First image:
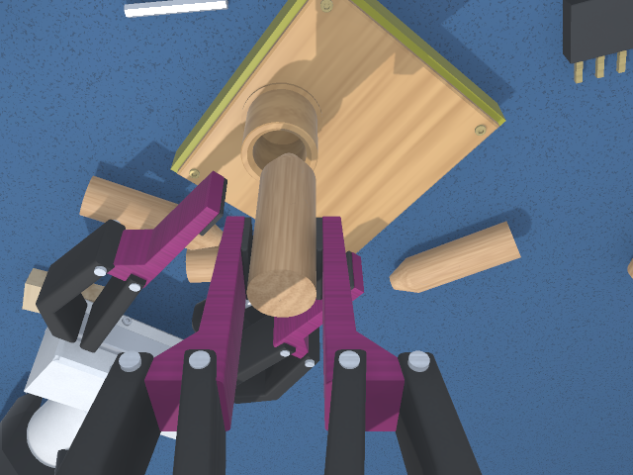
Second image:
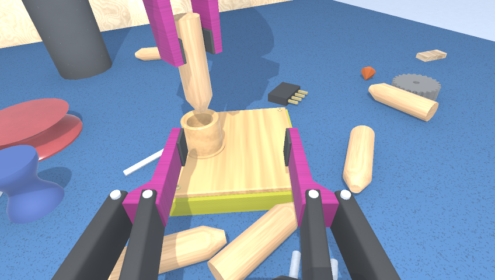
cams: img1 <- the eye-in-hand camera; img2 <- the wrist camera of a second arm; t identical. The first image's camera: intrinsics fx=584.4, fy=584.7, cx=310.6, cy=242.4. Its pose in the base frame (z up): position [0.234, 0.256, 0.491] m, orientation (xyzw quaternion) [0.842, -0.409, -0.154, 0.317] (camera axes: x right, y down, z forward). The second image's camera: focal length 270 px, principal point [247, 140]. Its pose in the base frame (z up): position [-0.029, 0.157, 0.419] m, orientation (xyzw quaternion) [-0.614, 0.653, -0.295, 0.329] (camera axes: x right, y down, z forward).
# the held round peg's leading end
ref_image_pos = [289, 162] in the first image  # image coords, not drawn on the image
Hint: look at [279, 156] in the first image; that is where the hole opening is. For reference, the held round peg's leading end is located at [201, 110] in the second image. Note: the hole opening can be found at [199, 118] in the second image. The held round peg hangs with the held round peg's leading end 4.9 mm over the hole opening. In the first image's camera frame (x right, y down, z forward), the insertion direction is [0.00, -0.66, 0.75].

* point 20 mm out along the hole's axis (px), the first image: [276, 189]
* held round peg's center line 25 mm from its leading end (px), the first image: [286, 206]
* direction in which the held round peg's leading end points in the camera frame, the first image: [0.00, -0.67, 0.75]
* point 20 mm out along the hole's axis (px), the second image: [194, 93]
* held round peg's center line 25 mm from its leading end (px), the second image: [195, 77]
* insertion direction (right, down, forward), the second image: [0.07, 0.79, 0.61]
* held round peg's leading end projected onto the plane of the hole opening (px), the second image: [202, 115]
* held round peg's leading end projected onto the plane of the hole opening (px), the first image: [289, 154]
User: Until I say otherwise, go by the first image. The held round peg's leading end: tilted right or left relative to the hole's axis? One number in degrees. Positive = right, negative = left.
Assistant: 0
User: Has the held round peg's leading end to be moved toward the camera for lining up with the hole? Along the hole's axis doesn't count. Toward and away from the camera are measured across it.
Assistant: no
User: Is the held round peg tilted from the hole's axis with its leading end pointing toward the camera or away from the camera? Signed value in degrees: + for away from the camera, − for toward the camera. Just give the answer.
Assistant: 0
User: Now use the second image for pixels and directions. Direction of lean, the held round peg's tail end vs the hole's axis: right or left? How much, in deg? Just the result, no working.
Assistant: 0°
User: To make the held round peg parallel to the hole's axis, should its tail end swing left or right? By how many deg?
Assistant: 0°
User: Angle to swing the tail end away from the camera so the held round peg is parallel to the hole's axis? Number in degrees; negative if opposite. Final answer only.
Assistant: 0
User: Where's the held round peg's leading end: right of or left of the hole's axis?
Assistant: right
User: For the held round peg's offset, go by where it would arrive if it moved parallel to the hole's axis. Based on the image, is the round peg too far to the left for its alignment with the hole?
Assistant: No
